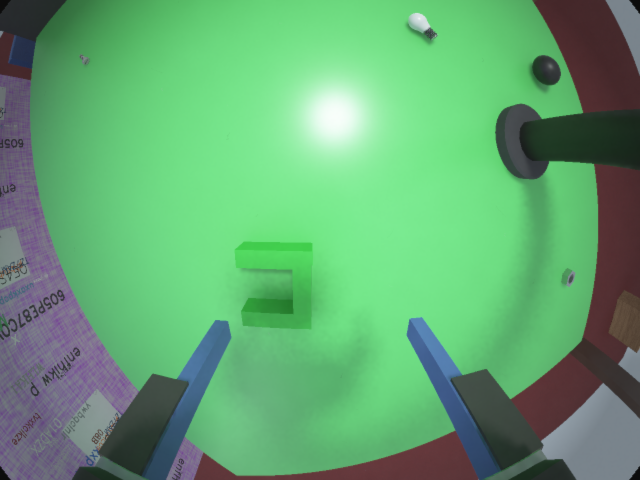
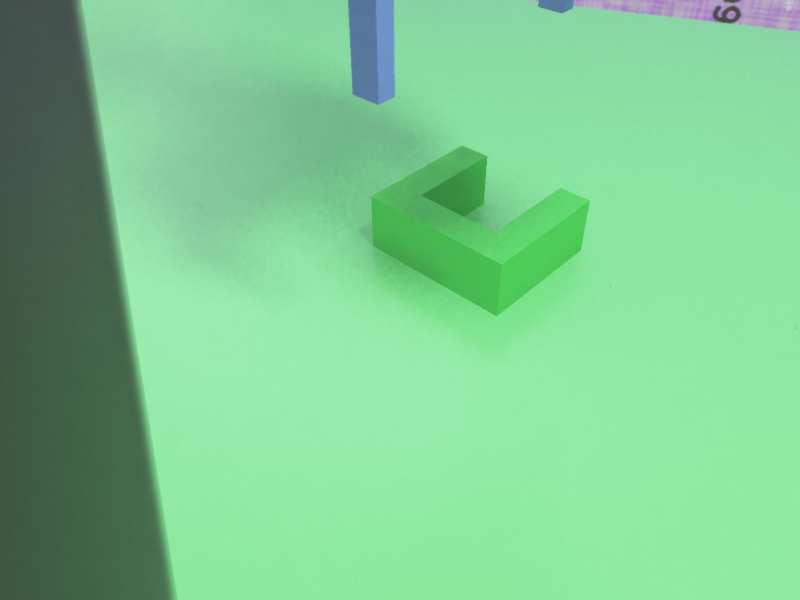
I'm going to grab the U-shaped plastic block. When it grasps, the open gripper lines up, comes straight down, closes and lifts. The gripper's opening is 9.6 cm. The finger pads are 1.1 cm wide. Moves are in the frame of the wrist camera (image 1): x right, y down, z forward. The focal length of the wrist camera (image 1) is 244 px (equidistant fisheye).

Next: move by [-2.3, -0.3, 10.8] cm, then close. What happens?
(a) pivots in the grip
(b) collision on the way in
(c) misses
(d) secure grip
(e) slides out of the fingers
d

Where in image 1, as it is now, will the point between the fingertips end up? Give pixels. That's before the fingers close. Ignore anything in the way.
[295, 286]

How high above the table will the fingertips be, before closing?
1.4 cm
